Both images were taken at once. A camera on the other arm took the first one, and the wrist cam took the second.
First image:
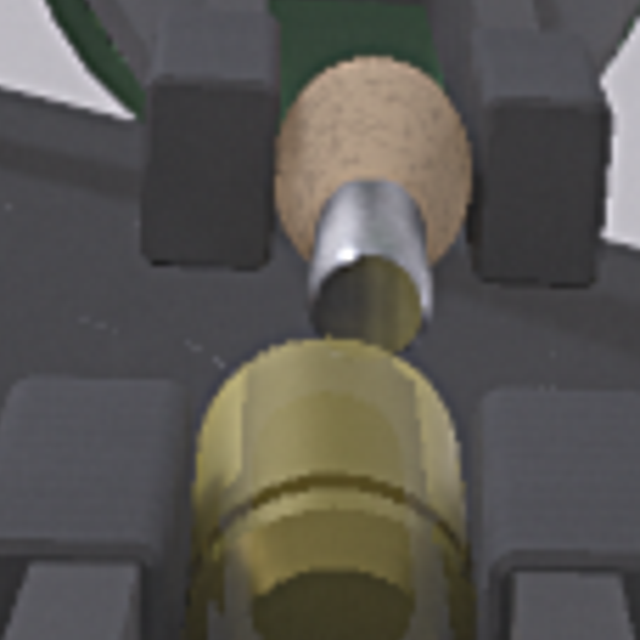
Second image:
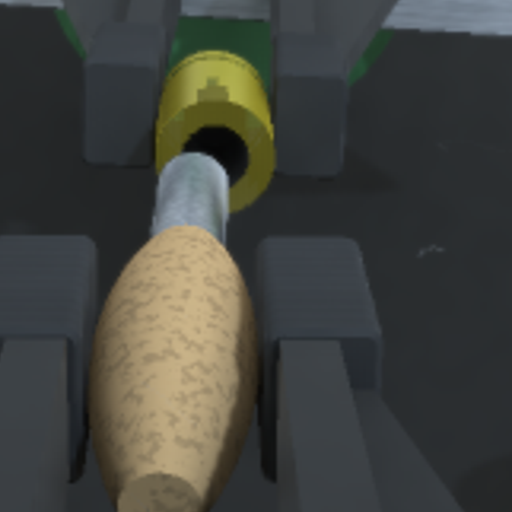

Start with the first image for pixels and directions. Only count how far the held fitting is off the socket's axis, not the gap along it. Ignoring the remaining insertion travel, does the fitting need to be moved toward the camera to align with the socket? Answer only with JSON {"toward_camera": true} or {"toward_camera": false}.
{"toward_camera": false}
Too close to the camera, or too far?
Too close.
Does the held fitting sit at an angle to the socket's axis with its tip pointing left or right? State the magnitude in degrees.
left, 1.6°
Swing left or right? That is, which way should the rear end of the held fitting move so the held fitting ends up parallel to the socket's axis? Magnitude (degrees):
left, 1.6°
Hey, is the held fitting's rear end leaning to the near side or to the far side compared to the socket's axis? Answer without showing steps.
far side
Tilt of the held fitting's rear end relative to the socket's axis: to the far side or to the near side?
far side
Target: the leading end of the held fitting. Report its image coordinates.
[368, 307]
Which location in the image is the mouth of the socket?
[327, 462]
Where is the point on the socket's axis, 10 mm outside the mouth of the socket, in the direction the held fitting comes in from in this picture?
[325, 393]
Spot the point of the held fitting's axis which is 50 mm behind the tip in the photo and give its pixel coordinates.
[373, 134]
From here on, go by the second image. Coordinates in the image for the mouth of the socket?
[215, 158]
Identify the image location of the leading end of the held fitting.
[193, 181]
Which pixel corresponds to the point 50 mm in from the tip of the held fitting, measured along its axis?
[167, 441]
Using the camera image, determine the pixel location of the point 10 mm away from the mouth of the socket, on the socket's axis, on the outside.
[216, 186]
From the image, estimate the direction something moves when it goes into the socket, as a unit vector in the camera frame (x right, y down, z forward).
[-0.06, -0.38, 0.92]
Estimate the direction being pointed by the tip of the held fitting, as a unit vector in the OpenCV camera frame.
[-0.02, -0.44, 0.90]
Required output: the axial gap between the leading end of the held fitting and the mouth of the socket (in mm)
17 mm
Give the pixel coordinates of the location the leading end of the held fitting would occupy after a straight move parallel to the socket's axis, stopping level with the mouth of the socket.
[194, 134]
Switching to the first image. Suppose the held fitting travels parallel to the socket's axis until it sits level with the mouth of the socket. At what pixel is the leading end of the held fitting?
[376, 414]
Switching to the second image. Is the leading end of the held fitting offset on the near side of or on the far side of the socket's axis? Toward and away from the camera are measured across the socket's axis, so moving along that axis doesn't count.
near side
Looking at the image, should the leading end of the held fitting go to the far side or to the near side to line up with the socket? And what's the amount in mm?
far side, 3 mm
